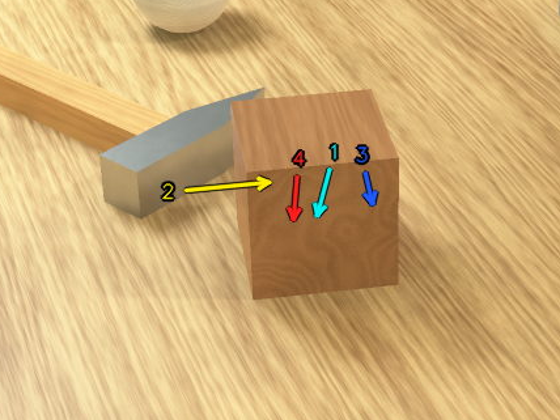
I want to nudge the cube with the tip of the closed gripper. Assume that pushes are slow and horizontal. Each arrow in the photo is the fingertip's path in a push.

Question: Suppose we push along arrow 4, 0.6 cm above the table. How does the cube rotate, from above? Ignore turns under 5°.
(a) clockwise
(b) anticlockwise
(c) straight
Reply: b
